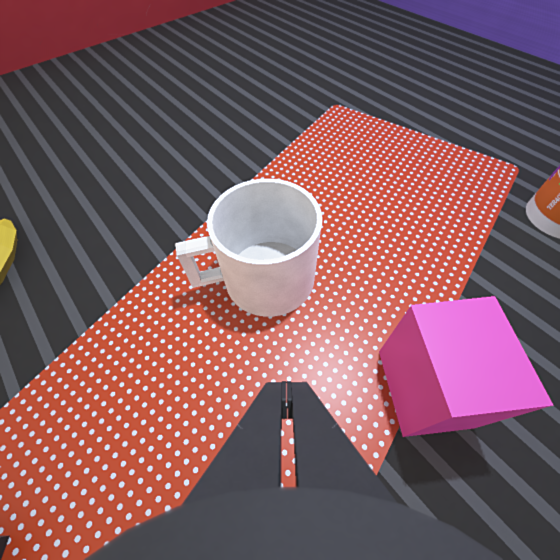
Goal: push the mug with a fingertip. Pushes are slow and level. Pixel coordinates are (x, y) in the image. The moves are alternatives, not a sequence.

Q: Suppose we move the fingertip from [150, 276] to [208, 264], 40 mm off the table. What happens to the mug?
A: It slides along with almost no turn.

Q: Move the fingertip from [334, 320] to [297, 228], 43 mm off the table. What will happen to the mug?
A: It slides, and turns counterclockwise by about 45° (seen from above).

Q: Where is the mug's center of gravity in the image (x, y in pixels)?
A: [261, 256]

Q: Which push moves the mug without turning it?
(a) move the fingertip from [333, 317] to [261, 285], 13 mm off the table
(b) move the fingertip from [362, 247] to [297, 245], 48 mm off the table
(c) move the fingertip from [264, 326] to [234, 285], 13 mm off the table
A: (b)
